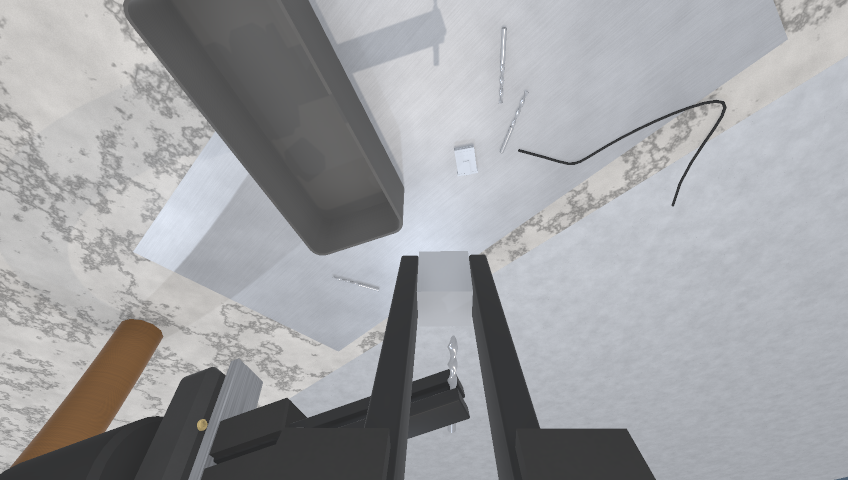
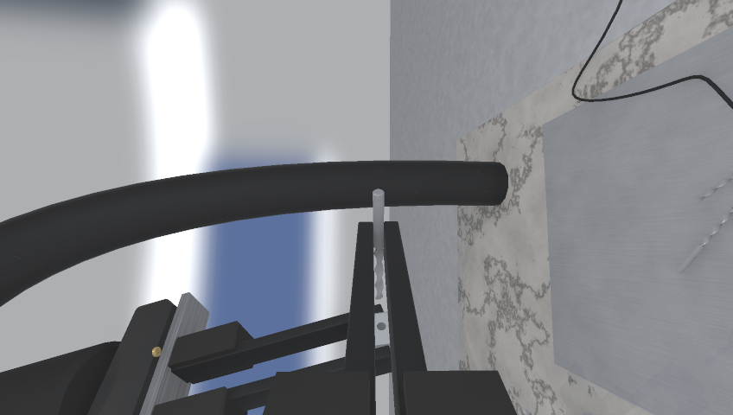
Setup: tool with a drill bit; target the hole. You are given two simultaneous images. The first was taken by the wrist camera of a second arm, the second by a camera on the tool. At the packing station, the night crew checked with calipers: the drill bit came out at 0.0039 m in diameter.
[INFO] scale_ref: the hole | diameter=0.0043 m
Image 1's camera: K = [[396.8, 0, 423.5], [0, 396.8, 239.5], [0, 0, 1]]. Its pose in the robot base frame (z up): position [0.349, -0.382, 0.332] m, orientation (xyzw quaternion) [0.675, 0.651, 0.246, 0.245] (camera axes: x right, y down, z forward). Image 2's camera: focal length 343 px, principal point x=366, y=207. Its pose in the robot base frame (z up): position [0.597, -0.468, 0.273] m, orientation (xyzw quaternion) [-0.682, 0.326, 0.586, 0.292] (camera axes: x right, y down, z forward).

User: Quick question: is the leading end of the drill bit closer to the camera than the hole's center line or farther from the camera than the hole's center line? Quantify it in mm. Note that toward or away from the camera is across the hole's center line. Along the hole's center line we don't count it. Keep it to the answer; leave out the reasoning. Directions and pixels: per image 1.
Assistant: Closer, 0.4 mm

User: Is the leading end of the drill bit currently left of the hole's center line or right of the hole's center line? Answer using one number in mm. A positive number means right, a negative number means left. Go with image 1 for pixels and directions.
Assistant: 3.3

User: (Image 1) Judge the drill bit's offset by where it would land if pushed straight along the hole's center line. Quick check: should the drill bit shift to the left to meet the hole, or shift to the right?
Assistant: It should shift to the left.
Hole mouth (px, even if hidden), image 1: x=443, y=302
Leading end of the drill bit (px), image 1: x=452, y=339
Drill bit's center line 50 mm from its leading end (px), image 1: x=451, y=418
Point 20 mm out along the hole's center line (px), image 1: x=443, y=342
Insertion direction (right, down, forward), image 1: [-0.03, -0.84, -0.55]
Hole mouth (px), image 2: x=381, y=326
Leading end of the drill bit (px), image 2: x=379, y=297
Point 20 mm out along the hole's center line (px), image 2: x=381, y=300
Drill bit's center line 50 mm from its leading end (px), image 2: x=378, y=210
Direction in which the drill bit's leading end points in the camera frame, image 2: [0.03, 0.78, 0.62]
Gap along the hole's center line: 17.6 mm
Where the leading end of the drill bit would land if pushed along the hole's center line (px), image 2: x=379, y=320
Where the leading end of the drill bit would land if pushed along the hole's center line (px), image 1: x=453, y=303
